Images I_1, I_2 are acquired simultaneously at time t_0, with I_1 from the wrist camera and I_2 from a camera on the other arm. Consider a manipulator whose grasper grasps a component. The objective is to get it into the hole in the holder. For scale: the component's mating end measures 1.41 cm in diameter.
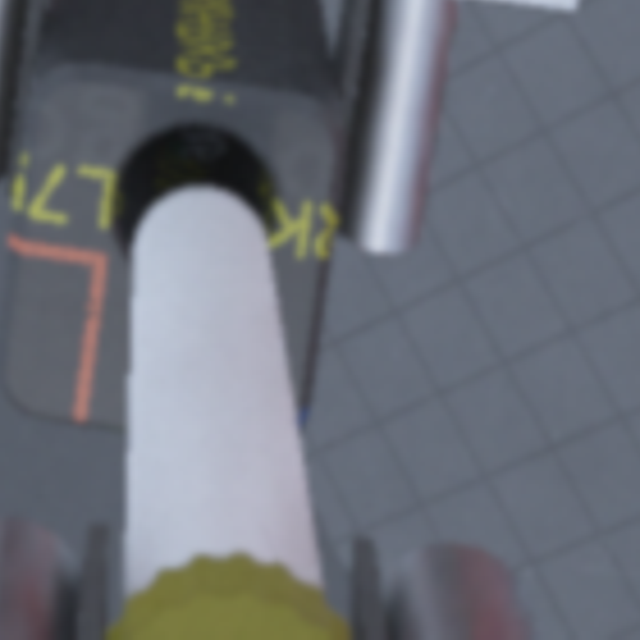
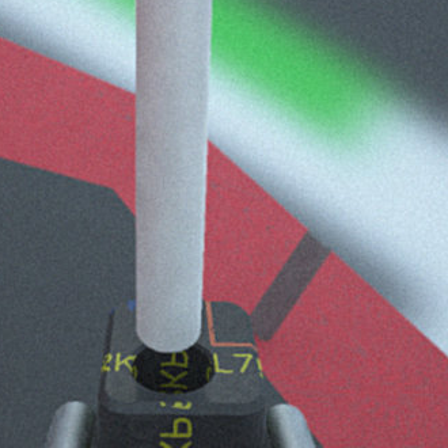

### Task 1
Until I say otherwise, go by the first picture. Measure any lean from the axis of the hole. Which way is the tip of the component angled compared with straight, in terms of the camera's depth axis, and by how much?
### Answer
Away from the camera, 8°
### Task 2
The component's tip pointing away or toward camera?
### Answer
away
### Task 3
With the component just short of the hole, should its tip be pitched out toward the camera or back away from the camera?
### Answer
Out toward the camera
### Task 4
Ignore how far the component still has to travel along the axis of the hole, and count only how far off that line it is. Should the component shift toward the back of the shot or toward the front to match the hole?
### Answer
Toward the front
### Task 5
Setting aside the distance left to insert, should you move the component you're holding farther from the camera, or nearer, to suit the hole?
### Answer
Nearer
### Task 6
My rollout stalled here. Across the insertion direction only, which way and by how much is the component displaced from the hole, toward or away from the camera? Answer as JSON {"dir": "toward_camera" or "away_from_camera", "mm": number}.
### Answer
{"dir": "away_from_camera", "mm": 2.3}
